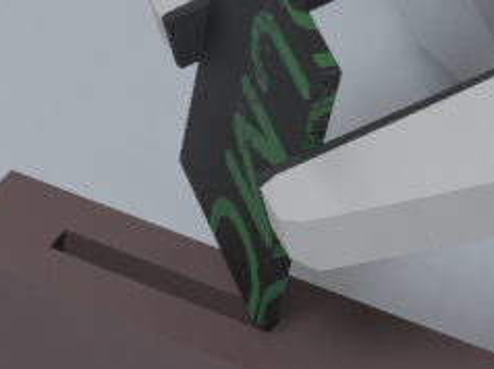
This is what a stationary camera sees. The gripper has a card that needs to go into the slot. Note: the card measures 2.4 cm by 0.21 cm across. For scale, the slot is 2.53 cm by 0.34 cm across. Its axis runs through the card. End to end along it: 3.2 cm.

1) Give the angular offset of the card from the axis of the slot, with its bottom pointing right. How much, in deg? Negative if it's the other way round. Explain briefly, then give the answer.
Bottom at x=225, y=240
20 mm back along its center line: x=260, y=88
If it were straight, that would be at x=246, y=75
The difference has a component of 15.2 px right
At about 10.72 px/mm, that's 15.2 / 10.72 = 1.4 mm
Its top leans asin(1.4 / 20) = 4° that way, so its bottom points left
Final answer: -4
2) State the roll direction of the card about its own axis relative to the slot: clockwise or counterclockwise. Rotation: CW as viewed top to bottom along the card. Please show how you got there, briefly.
Across its bottom, its midline runs from x=215, y=241 to x=235, y=238
Matched to the slot, that would run from x=220, y=246 to x=230, y=234
So it's rolled about 43° clockwise
Final answer: Clockwise
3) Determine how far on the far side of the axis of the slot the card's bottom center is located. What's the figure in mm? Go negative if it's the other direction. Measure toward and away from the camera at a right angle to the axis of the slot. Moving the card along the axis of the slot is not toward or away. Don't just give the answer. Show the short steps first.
Bottom at x=225, y=240, slot at x=164, y=279
Gap along the axis ≈ 3.7 mm
Pushed straight in, it lands at x=221, y=268
Its miss has a component of 17.2 px away from the camera
Scale that way ≈ 6.27 px/mm
Offset = 17.2 / 6.27 = 2.7 mm
Final answer: 2.7
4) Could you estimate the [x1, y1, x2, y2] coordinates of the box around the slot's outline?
[48, 229, 284, 333]
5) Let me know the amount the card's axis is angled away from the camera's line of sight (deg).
46
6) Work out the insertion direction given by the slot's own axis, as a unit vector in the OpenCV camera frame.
[0.02, 0.69, 0.72]
